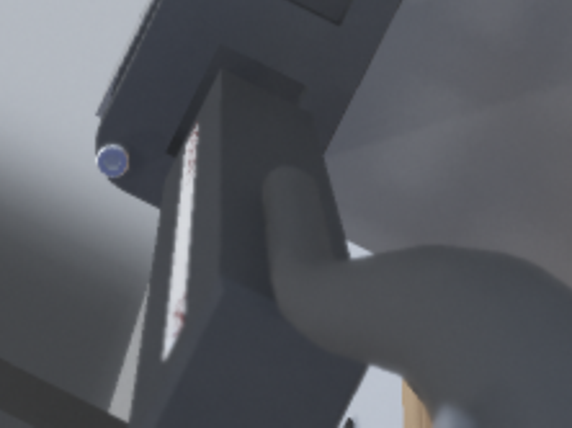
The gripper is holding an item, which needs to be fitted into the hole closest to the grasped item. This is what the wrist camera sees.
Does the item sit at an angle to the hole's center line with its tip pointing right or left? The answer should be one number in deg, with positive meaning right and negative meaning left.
0

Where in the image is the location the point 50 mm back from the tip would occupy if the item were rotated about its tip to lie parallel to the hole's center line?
x=245, y=334

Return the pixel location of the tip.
x=237, y=144

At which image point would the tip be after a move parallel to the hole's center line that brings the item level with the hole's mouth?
x=236, y=120

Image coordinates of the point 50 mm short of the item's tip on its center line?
x=245, y=334

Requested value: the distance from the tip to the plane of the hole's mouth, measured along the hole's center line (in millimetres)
10.8 mm

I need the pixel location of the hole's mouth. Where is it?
x=236, y=120
